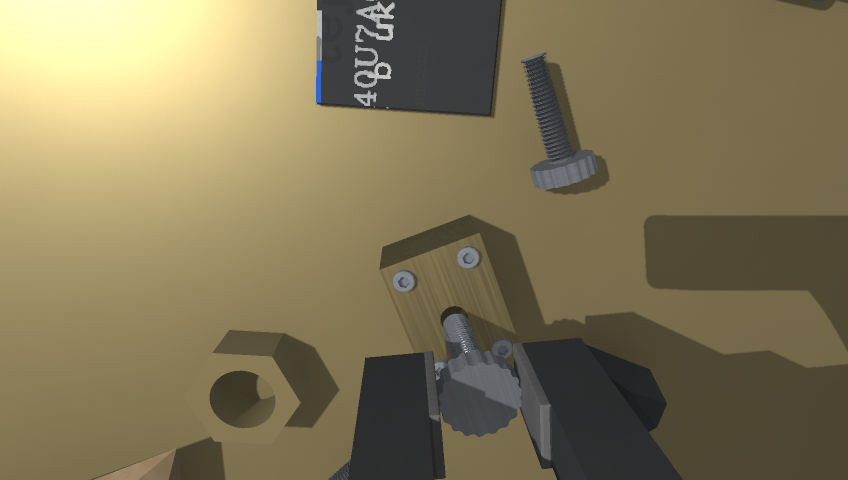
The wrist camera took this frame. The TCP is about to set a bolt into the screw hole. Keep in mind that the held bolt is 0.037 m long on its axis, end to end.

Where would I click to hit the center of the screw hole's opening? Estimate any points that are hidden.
[454, 319]

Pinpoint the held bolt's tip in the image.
[455, 325]

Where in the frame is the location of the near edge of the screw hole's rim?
[451, 306]

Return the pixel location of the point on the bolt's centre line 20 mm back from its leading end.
[467, 360]

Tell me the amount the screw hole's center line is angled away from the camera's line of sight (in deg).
25

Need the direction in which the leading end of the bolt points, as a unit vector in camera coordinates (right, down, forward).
[-0.09, -0.30, 0.95]

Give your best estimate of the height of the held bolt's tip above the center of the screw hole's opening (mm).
4.2

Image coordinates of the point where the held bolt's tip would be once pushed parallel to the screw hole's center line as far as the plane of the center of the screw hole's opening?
[454, 319]

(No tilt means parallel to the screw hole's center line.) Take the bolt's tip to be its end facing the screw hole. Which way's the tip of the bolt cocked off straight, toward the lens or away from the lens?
Toward

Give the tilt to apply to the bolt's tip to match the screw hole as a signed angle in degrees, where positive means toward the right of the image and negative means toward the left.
+3°

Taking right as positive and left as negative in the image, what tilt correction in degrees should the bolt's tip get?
3°

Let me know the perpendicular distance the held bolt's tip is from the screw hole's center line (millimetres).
0.0
